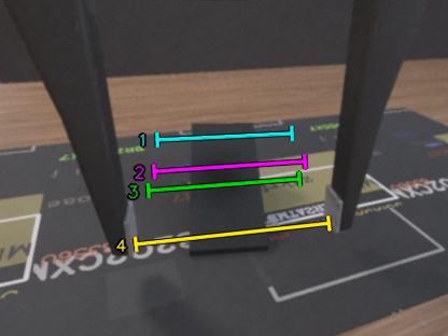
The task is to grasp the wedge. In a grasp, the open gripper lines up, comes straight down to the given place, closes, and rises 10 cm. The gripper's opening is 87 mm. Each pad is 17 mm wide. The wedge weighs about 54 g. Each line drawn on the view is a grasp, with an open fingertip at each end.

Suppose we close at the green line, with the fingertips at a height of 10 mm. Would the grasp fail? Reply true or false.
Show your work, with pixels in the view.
Open fingertips: [148, 190] and [299, 178]
Way in: clear.
The fingers overlap it by 20 mm from their tips.
Width at the pads: 37 mm
Once gripped, the pads press on it head-on.
Weight: about 54 g
Center of mass: [225, 179], 1 mm horizontally from the middle of where it's gripped
The pads can hold that.
Answer: false
